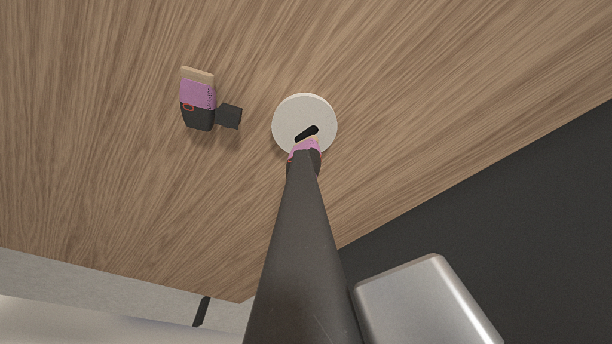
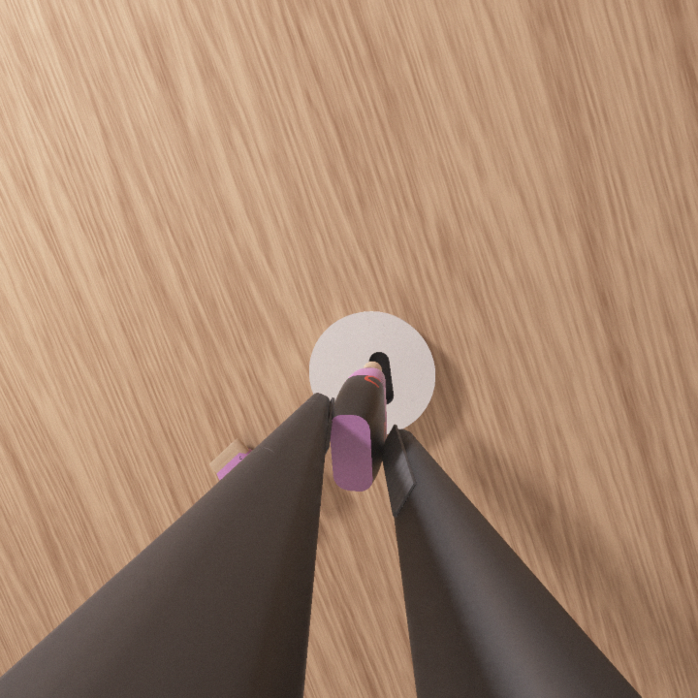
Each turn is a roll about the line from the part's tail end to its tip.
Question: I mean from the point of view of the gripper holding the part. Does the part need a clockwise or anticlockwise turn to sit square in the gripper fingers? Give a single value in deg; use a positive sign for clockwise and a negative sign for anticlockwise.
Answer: 29.0

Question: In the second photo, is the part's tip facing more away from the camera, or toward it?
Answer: away

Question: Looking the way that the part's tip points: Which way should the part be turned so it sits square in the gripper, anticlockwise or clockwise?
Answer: clockwise
